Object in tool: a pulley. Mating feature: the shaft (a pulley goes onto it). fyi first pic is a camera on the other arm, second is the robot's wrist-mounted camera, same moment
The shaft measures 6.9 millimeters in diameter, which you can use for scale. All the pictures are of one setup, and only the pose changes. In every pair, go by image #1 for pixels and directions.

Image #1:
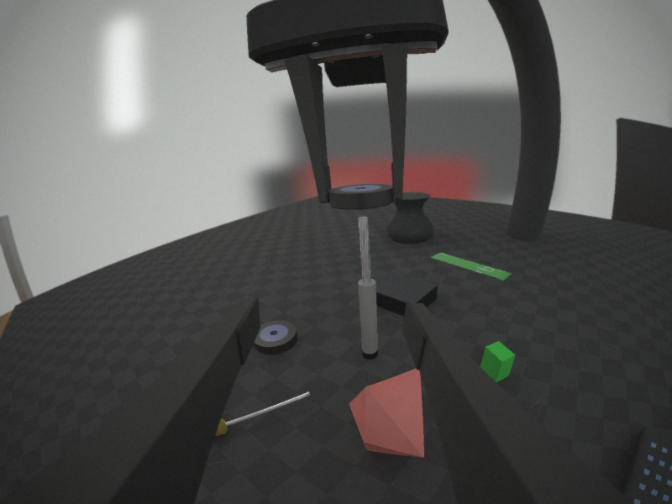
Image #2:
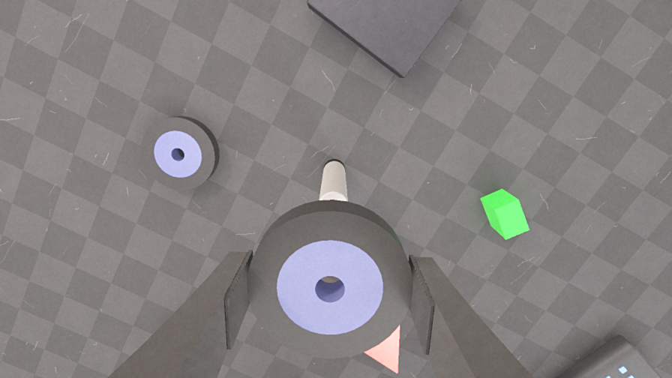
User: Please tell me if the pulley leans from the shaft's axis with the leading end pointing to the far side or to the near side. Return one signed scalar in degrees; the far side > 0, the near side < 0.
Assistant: 0
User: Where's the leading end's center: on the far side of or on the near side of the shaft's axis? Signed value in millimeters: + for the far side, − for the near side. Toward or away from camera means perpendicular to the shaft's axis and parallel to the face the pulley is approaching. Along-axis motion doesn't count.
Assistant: 0.5
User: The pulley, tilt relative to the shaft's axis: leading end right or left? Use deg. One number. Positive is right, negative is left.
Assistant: 0
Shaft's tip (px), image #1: (362, 217)
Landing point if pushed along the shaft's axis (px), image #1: (362, 217)

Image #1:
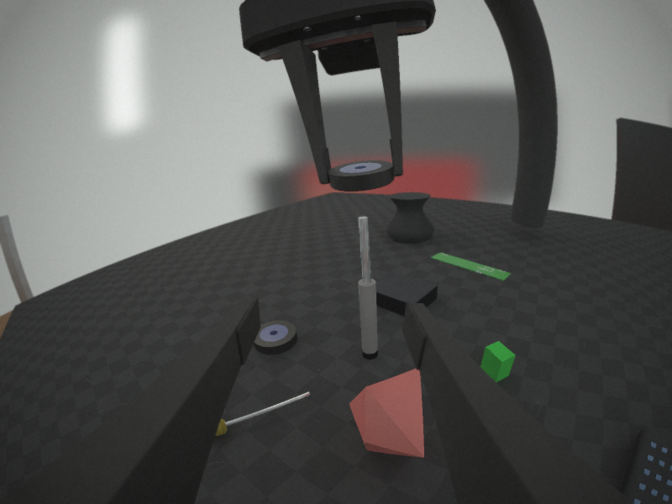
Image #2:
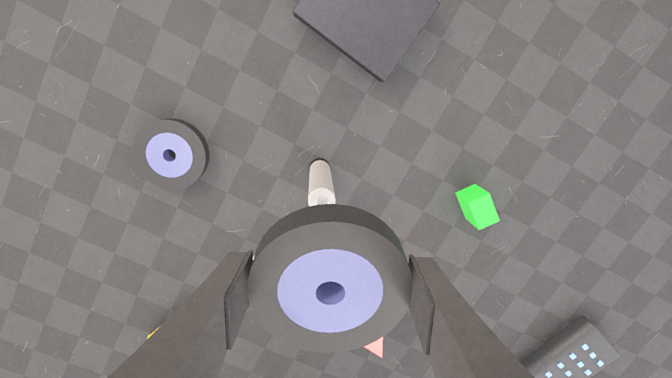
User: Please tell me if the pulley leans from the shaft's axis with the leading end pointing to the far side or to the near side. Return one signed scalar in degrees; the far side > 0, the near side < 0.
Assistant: 9
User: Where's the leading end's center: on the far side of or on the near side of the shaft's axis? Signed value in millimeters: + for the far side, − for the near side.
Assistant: 3.1
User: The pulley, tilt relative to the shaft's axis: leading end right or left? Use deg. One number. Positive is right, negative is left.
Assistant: 3
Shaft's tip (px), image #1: (362, 217)
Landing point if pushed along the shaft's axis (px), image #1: (364, 216)
